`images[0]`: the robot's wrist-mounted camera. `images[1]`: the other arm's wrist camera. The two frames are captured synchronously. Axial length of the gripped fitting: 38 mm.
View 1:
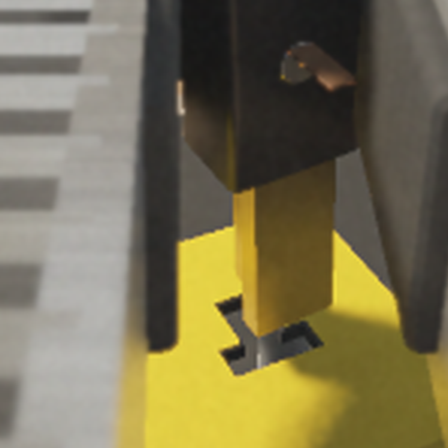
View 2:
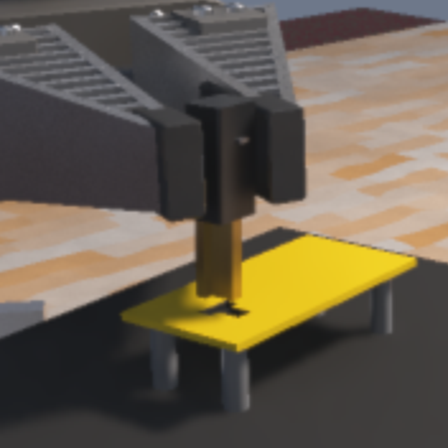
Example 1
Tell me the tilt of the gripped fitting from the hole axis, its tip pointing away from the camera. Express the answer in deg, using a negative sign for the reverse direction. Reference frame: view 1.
1
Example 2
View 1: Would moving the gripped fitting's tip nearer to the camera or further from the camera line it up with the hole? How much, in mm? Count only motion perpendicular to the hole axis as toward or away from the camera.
0.4 mm nearer
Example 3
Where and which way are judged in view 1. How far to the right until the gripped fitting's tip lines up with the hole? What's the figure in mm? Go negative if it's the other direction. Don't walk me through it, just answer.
-1.2
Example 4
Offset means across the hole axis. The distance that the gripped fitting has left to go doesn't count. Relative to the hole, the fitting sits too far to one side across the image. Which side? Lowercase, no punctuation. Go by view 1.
right
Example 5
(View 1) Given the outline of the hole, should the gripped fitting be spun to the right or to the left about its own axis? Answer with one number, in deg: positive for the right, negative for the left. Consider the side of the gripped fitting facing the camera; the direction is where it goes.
-2
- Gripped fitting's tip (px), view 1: [272, 295]
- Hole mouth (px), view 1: [256, 327]
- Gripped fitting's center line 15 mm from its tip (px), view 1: [270, 154]
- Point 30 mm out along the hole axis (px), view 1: [267, 27]
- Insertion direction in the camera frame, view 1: [0.00, 0.89, 0.46]
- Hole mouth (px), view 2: [228, 310]
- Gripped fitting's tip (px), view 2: [222, 295]
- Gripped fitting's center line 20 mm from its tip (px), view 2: [221, 196]
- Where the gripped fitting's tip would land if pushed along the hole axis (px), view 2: [223, 312]
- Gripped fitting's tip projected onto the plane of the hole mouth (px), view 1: [271, 325]
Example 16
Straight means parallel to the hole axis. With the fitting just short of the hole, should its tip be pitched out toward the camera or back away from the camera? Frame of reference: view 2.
Back away from the camera
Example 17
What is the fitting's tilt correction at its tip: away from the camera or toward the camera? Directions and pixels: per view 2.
The tip needs 2° away from the camera.
